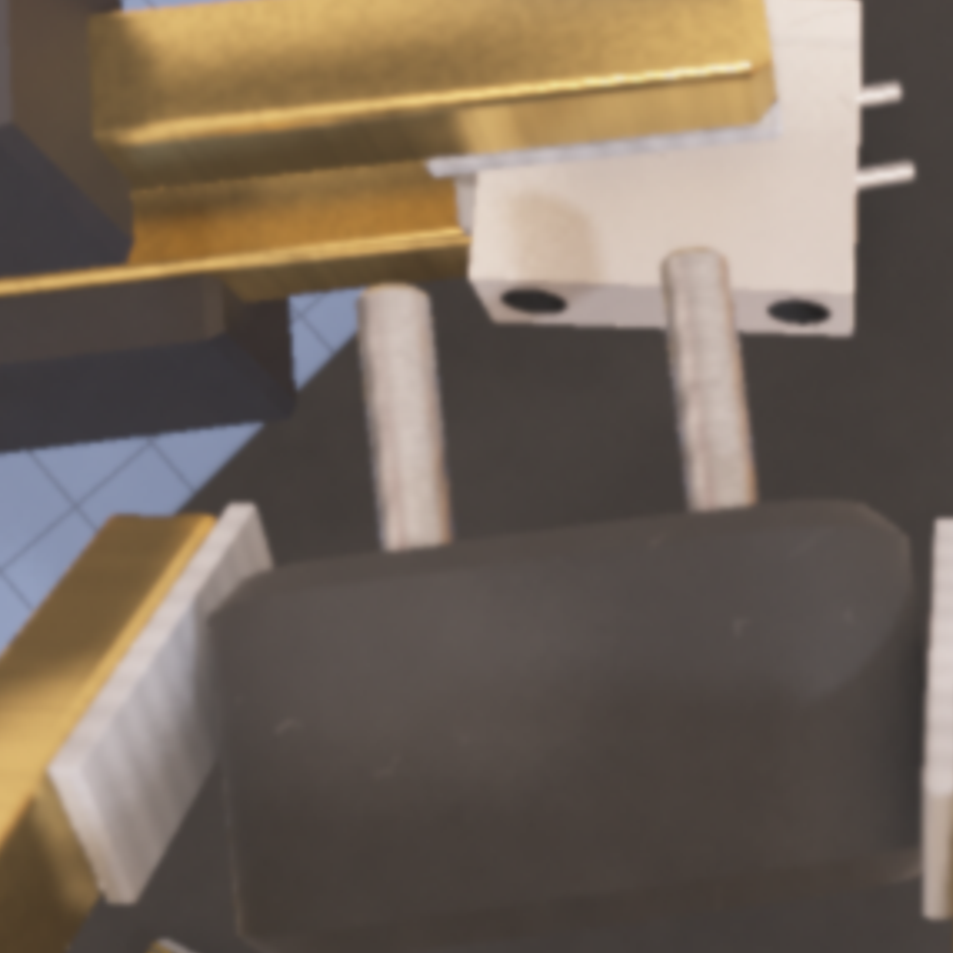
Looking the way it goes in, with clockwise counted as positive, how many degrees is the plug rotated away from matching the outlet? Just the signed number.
-3
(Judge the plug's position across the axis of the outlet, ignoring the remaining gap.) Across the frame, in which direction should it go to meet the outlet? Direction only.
right
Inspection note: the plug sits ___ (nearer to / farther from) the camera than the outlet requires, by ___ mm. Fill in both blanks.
Nearer to, 12.9 mm
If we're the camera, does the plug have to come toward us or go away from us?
away from us
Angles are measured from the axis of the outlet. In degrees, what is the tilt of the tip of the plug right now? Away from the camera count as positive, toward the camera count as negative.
-6°
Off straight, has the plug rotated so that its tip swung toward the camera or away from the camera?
Toward the camera
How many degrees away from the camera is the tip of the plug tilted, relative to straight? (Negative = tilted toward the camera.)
-6°
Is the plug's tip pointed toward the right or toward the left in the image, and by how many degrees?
Toward the left, 10°
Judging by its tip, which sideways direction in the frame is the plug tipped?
Left
